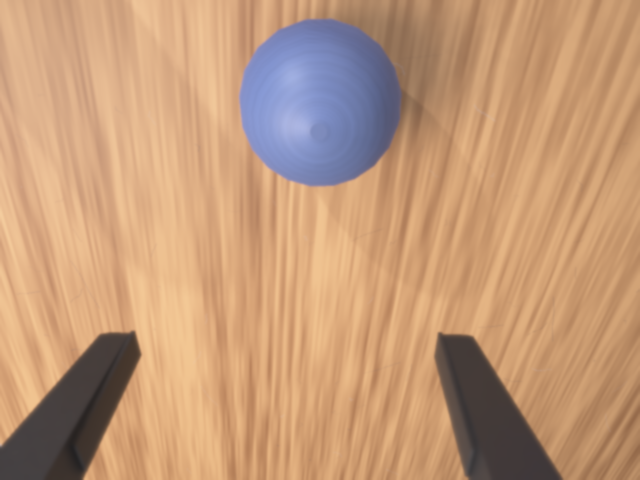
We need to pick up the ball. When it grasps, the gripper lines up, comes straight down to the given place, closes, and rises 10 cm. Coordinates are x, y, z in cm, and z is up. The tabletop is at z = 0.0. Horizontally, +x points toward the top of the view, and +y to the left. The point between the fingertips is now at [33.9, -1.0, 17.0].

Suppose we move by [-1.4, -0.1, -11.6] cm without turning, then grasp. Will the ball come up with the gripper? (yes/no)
no

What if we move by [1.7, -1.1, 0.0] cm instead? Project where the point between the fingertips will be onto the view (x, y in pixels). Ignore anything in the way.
[334, 285]

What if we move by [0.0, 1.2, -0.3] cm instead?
[238, 334]

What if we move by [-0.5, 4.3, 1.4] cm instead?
[85, 402]

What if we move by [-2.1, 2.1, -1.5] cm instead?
[219, 358]
